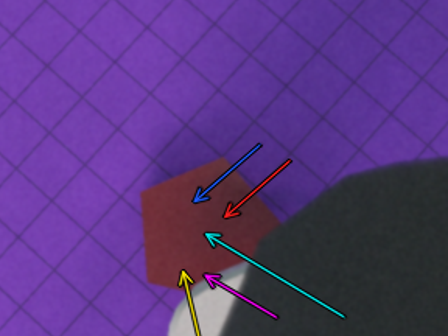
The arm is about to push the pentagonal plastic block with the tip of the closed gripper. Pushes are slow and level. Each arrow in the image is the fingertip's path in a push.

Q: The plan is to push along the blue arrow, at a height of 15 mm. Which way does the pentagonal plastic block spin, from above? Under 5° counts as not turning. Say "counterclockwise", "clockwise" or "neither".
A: counterclockwise
